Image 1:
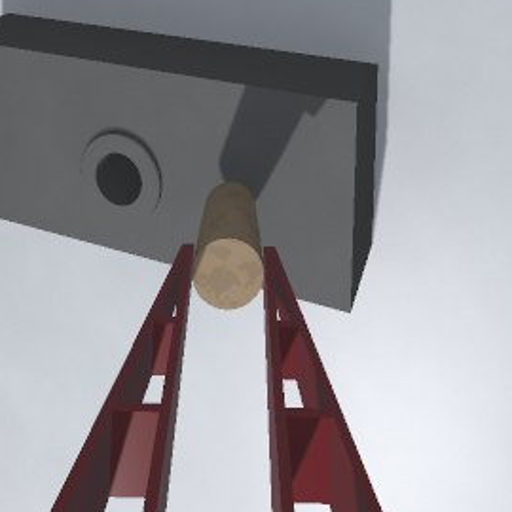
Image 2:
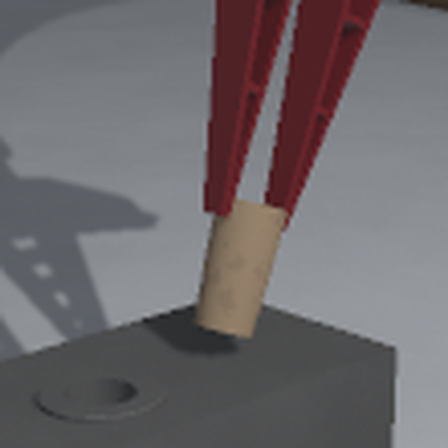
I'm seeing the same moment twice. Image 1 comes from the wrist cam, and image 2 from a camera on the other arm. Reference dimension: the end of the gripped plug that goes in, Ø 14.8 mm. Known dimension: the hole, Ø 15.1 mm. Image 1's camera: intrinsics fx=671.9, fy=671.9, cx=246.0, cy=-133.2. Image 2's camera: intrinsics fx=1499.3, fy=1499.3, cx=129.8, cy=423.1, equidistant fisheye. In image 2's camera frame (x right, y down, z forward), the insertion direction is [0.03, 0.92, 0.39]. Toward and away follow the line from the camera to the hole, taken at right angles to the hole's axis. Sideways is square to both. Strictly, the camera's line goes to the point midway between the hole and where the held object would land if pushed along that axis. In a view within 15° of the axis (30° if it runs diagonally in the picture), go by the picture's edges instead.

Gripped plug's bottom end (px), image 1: [230, 207]
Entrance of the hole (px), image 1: [118, 179]
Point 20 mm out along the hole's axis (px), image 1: [77, 215]
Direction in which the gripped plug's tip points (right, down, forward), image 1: [-0.01, -0.01, 1.00]
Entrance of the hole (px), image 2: [100, 392]
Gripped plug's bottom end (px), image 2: [222, 330]
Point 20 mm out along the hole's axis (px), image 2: [97, 298]
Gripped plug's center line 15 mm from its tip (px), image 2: [238, 263]
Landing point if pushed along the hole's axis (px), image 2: [222, 348]
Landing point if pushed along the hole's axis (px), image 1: [236, 199]
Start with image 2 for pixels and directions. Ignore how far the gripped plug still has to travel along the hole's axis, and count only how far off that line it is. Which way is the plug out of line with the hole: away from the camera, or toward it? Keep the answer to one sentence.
It is out of line away from the camera.
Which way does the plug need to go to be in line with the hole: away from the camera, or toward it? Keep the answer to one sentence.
It needs to go toward the camera.
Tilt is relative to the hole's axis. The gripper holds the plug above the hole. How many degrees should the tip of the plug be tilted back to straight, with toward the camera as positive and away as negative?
-15.2°
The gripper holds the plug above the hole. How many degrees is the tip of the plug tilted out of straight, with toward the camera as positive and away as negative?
+15.2°
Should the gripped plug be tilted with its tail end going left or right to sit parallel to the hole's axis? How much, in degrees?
14.2° left
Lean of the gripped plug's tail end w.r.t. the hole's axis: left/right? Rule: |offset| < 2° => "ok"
Right
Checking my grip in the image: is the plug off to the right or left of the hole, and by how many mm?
Right, 25.9 mm
